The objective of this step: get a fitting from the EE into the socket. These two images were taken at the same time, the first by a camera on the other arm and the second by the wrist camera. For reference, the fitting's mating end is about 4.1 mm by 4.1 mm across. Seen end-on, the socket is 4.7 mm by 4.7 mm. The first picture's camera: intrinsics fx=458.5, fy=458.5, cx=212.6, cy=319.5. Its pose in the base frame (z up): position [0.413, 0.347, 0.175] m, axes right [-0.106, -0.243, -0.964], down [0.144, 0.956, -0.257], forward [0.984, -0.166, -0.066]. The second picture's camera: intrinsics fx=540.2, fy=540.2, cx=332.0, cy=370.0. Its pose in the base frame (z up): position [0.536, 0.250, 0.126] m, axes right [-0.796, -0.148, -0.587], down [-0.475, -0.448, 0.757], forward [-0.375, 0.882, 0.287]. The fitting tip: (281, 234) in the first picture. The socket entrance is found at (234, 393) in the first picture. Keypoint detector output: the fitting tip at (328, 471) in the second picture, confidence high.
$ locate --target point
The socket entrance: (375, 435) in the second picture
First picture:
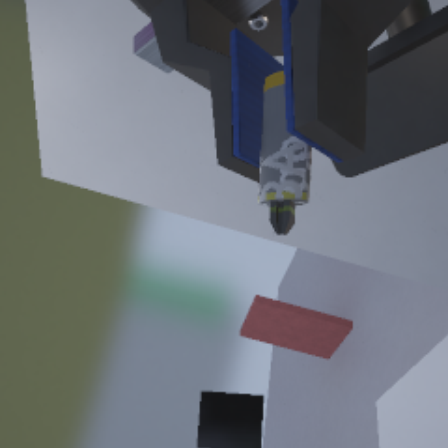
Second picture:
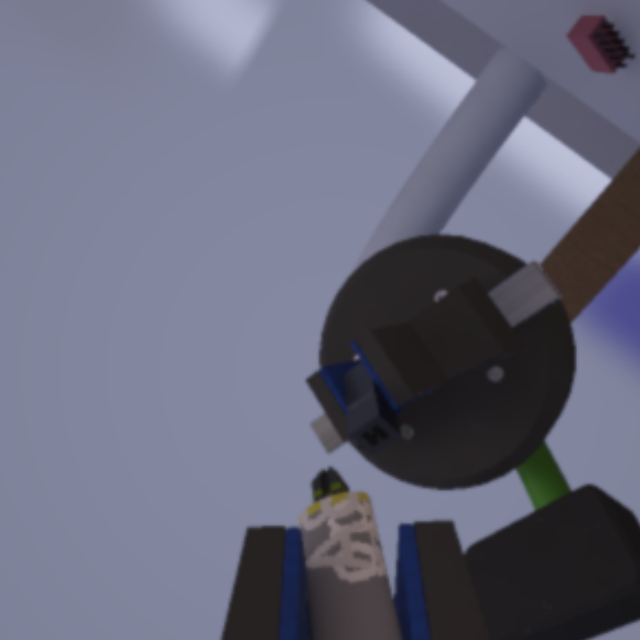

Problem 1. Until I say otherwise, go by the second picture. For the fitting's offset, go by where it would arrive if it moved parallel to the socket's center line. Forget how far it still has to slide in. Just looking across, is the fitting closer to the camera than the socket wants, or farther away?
closer
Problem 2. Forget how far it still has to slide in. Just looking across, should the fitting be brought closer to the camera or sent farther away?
farther away
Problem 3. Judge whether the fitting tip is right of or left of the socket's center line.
Left
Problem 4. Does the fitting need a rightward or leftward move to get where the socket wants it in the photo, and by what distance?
Rightward, 8.9 mm
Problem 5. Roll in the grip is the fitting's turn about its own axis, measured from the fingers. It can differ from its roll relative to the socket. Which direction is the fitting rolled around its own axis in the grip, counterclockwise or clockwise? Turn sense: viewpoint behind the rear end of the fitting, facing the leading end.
Counterclockwise
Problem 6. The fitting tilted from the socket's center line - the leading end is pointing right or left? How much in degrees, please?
Left, 4.4°
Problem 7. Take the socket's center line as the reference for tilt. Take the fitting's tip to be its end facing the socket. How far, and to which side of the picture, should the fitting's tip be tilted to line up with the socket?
4.4° to the right
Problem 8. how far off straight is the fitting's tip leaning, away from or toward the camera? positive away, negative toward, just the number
-6.3°
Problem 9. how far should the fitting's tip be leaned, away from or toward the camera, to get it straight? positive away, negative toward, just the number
+6.3°
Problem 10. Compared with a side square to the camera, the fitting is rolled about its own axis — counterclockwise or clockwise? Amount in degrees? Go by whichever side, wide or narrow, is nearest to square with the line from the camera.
Hard to tell from this view: somewhere between 0.0° and 36.0° counterclockwise. A closer look or another angle would help.
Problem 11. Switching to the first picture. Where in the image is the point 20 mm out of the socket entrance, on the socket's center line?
(243, 255)
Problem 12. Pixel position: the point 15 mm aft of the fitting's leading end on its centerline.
(285, 160)
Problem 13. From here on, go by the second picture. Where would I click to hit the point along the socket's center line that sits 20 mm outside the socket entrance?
(387, 507)
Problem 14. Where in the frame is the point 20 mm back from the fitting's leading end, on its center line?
(349, 606)
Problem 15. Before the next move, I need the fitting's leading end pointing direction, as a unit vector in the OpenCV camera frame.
[-0.13, -0.65, 0.75]
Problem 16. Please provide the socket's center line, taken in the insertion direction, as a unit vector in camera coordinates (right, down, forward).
[-0.04, -0.57, 0.82]
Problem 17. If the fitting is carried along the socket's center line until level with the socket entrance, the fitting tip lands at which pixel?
(322, 350)
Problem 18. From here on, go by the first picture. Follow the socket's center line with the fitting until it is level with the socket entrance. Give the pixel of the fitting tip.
(272, 395)
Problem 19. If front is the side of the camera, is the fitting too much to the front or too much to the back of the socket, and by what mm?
Too much to the back, 24.4 mm.
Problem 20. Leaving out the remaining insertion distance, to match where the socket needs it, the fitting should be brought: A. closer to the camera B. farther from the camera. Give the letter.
A
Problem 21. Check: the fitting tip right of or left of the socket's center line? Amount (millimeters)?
Right, 6.2 mm
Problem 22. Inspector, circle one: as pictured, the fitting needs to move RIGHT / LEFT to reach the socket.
Left
